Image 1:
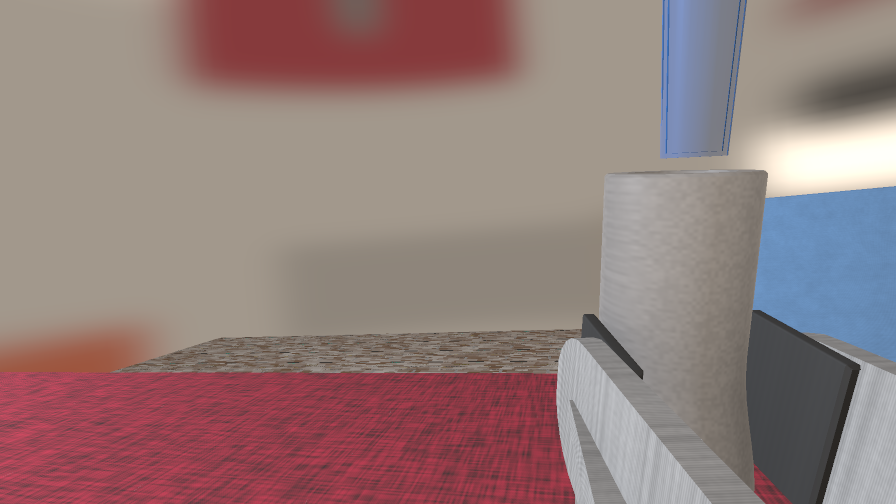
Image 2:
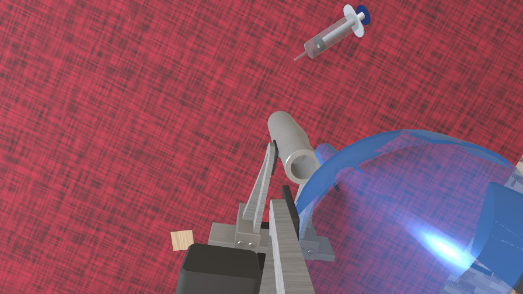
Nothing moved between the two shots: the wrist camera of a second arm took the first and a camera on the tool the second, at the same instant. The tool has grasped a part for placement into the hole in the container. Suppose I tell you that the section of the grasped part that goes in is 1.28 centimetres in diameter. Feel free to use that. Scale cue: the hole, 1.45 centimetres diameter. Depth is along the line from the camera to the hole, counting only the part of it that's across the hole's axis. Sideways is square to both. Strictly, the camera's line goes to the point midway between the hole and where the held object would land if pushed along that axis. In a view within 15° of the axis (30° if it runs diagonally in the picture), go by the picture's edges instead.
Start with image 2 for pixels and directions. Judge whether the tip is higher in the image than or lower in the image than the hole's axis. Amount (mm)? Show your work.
Tip at (324, 152), hole at (303, 167)
Gap along the axis ≈ 2.1 mm
Pushed straight in, it lands at (323, 151)
Its miss has a component of 16.3 px toward the top of the picture
Scale that way ≈ 1.71 px/mm
Offset = 16.3 / 1.71 = 9.5 mm
=> Higher, 9.5 mm

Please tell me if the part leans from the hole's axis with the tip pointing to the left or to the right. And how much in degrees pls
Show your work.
Tip at (324, 152)
50 mm back along its center line: (361, 195)
If it were straight, that would be at (363, 195)
The difference has a component of 1.7 px to the left
At about 2.85 px/mm, that's 1.7 / 2.85 = 0.6 mm
Its back end leans asin(0.6 / 50) = 1° that way, so its tip points to the right
=> Right, 1 degree

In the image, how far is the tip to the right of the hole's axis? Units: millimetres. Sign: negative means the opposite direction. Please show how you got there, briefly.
Tip at (324, 152), hole at (303, 167)
Gap along the axis ≈ 2.1 mm
Pushed straight in, it lands at (323, 151)
Its miss has a component of 18.6 px to the right
Scale that way ≈ 1.79 px/mm
Offset = 18.6 / 1.79 = 10.4 mm
=> 10.4

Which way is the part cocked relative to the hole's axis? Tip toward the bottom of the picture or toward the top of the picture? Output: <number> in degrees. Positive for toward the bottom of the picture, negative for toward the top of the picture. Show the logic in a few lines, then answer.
Tip at (324, 152)
50 mm back along its center line: (361, 195)
If it were straight, that would be at (363, 195)
The difference has a component of 0.7 px toward the top of the picture
At about 2.62 px/mm, that's 0.7 / 2.62 = 0.3 mm
Its back end leans asin(0.3 / 50) = 0° that way
=> 0

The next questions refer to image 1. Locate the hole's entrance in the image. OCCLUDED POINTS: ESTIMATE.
(680, 171)

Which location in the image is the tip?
(693, 157)

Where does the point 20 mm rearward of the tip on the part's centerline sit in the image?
(701, 32)

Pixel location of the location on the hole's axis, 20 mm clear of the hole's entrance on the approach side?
(690, 25)

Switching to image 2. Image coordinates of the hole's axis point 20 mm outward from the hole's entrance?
(311, 182)

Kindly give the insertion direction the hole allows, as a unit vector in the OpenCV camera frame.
[-0.03, -0.28, 0.96]

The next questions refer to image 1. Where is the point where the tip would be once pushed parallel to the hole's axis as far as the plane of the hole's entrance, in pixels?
(692, 169)
